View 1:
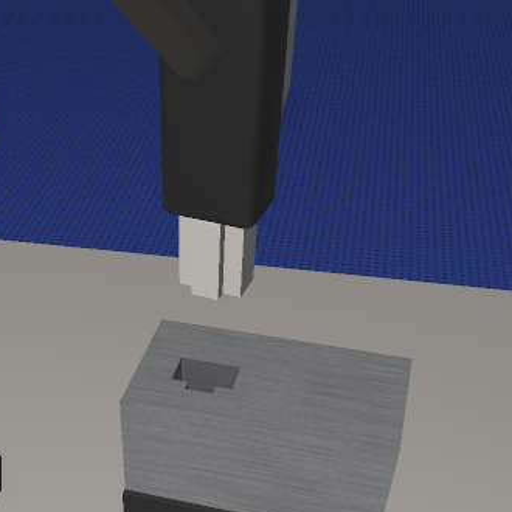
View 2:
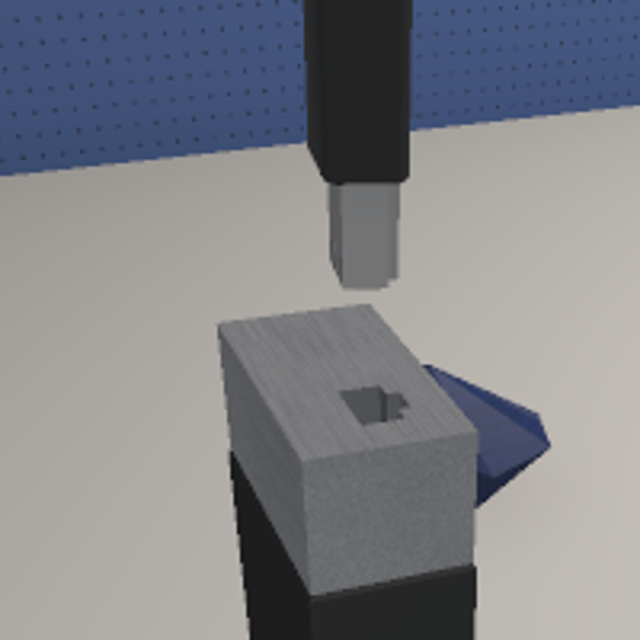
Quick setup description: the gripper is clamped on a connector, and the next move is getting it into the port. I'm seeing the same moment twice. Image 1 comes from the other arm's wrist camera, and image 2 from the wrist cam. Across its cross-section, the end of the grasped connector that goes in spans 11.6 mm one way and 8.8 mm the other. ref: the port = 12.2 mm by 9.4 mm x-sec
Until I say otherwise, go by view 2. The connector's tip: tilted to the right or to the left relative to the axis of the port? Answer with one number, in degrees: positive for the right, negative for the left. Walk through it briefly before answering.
Tip at (358, 274)
30 mm back along its center line: (356, 44)
If it were straight, that would be at (350, 44)
The difference has a component of 5.7 px to the right
At about 7.65 px/mm, that's 5.7 / 7.65 = 0.7 mm
Its top leans asin(0.7 / 30) = 1° that way, so its tip points to the left
=> -1
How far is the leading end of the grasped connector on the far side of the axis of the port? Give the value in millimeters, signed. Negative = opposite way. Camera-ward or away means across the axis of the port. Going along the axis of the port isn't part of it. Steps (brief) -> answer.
View 2: tip at (358, 274), port at (370, 404)
View 1: tip at (216, 282), port at (206, 373)
Let g be the gap along the axis, d the offset away from view 2's camera, and s the offset to the right in view 2
s ≈ -1.3 mm
In view 2 it looks 18.4 mm out along the axis: 0.9 g + 0.44 d = 18.4
In view 1 it looks 1.3 mm across the axis (right is positive): 0.86 d - 0.52 s = 1.3
Solving: g = 20.1 mm, d = 0.7 mm
=> 0.7
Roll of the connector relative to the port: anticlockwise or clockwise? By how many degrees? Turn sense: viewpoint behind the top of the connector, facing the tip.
Clockwise, 8°
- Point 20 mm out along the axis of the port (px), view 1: (209, 284)
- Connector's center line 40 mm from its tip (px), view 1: (223, 47)
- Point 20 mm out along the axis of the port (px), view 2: (367, 278)
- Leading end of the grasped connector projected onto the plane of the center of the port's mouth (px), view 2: (362, 402)
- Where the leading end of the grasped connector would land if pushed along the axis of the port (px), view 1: (213, 371)
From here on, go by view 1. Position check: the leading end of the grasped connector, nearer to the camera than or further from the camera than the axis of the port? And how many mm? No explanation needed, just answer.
Further, 0.7 mm
